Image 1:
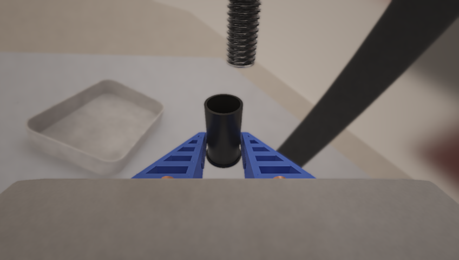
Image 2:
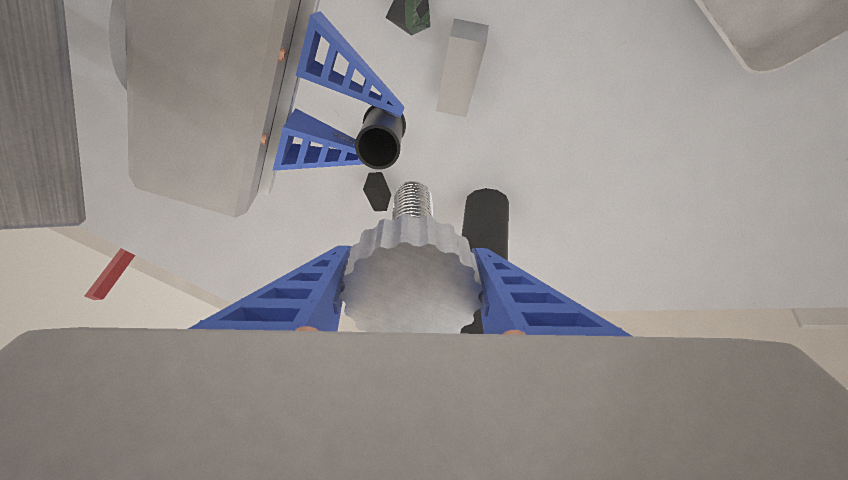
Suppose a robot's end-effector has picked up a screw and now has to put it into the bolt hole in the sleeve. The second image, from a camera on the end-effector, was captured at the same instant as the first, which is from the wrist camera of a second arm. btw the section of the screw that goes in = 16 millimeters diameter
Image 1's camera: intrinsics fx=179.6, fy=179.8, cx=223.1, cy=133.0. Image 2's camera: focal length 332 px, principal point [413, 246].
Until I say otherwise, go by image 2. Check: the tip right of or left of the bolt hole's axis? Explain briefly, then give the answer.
Tip at [413, 197], bolt hole at [377, 147]
Gap along the axis ≈ 11.9 mm
Pushed straight in, it lands at [413, 185]
Its miss has a component of 40.3 px right
Scale that way ≈ 2.28 px/mm
Offset = 40.3 / 2.28 = 17.7 mm
=> right
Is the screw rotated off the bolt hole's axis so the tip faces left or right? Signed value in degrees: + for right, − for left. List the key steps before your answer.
Tip at [413, 197]
50 mm back along its center line: [411, 271]
If it were straight, that would be at [411, 271]
The difference has a component of 0.0 px right
At about 3.3 px/mm, that's 0.0 / 3.3 = 0.0 mm
Its tail end leans asin(0.0 / 50) = 0° that way
=> 0
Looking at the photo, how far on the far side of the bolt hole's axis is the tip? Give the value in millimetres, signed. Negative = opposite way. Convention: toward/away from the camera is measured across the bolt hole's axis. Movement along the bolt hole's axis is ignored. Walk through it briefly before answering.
Image 2: tip at [413, 197], bolt hole at [377, 147]
Image 1: tip at [240, 62], bolt hole at [223, 103]
Let g be the gap along the axis, d the offset away from image 2's camera, and s the offset to the right in image 2
s ≈ 17.7 mm
In image 2 it looks 14.5 mm out along the axis: 0.33 g + 0.93 d - 0.17 s = 14.5
In image 1 it looks 21.4 mm out along the axis: 0.84 g + 0.15 d + 0.51 s = 21.4
Solving: g = 12.1 mm, d = 14.5 mm
=> 14.5
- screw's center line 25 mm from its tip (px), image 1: [244, 5]
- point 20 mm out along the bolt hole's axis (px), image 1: [223, 62]
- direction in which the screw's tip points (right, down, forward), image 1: [0.00, 0.75, 0.67]
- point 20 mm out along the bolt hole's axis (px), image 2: [372, 165]
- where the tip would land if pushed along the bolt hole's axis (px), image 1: [239, 83]
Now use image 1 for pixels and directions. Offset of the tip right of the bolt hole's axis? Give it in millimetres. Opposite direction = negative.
7.9
